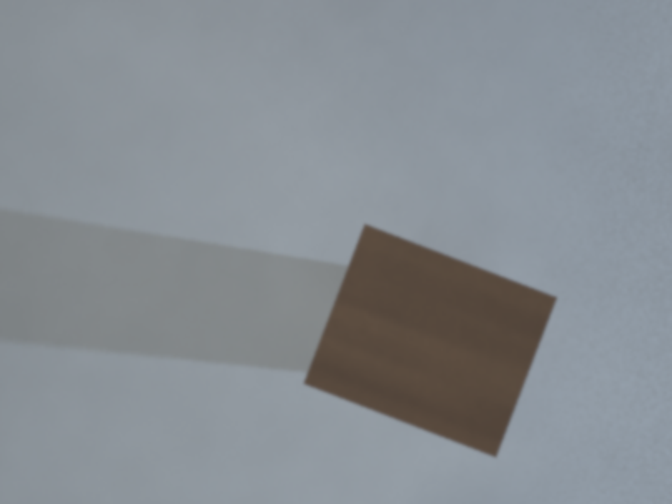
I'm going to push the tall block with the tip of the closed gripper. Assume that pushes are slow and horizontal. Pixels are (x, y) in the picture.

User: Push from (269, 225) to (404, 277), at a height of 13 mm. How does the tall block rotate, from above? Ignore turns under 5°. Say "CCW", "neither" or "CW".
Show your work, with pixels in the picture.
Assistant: In the picture, it goes mostly right.
The center of mass is at (425, 333).
The push's line passes above the center of mass.
Pushing right, above the center of mass, turns it clockwise.
Answer: CW
